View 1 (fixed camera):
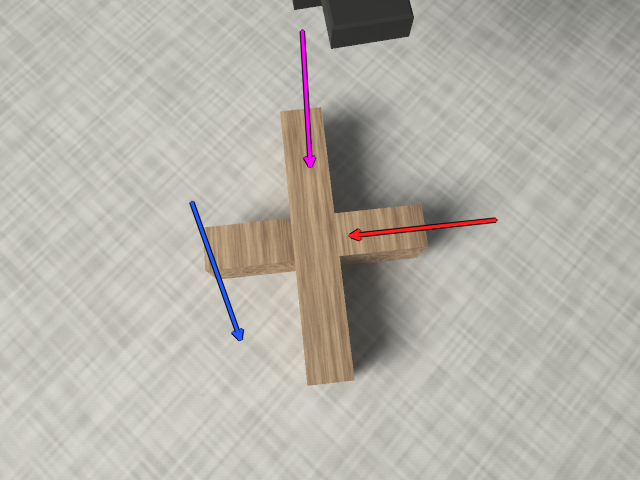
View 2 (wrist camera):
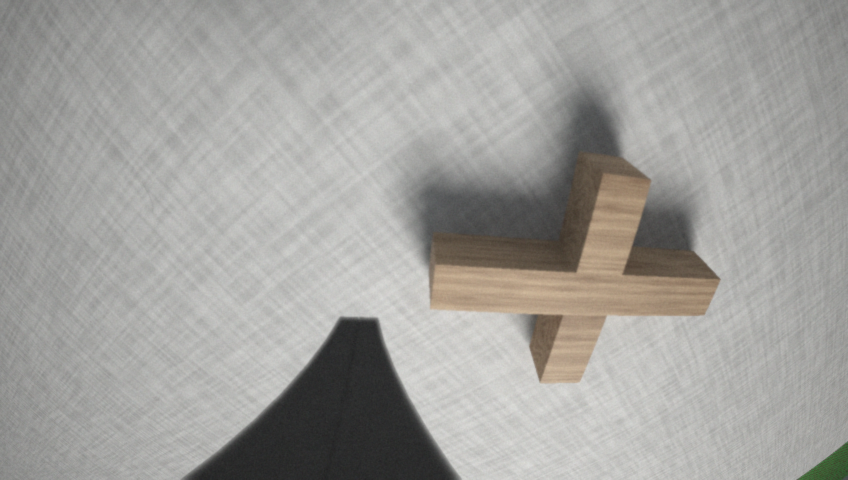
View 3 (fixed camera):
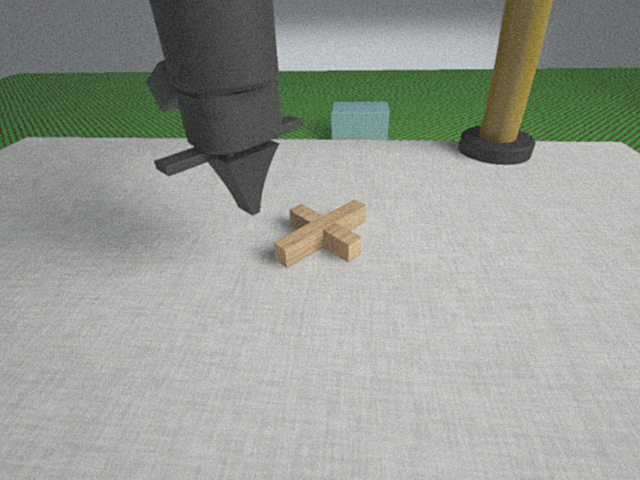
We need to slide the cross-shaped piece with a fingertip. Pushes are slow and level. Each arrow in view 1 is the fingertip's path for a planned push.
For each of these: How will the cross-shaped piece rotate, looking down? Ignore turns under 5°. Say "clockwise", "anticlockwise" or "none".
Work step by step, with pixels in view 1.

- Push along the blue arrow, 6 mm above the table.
Center of mass: (315, 243)
Path: (192, 202) to (240, 338)
Looking along the push, its line passes 37 mm right of the center of mass.
Pushing on the right turns it counterclockwise.
Answer: anticlockwise
